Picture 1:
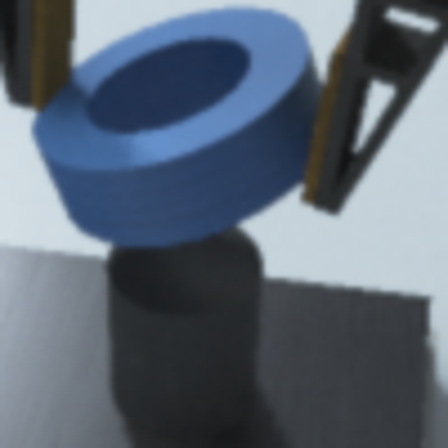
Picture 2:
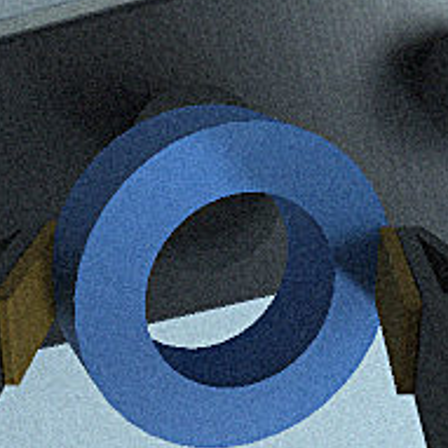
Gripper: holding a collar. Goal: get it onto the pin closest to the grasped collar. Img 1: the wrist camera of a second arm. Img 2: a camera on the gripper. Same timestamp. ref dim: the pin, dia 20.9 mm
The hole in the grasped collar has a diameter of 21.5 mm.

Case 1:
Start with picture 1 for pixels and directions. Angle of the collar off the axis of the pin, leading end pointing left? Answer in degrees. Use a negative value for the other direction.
-19
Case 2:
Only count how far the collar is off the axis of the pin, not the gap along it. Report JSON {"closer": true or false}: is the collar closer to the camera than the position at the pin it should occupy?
{"closer": false}
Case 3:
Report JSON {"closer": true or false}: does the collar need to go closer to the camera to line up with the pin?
{"closer": true}
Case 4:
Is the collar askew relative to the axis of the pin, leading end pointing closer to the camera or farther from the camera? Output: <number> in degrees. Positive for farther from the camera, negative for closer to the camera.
-6
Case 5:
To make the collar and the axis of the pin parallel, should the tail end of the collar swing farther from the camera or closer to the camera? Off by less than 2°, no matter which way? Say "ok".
Closer
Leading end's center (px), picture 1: (196, 160)
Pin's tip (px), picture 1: (184, 261)
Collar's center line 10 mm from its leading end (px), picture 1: (171, 95)
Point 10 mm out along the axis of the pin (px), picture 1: (185, 203)
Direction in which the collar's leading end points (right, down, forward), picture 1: [0.34, 0.77, 0.53]
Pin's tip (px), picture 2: (199, 195)
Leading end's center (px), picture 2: (203, 260)
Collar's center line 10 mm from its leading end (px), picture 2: (237, 287)
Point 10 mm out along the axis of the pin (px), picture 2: (201, 218)
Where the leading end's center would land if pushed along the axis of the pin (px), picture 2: (200, 222)
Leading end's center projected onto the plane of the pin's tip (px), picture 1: (195, 244)
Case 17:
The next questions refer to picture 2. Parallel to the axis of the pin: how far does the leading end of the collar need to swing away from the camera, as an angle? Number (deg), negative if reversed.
0
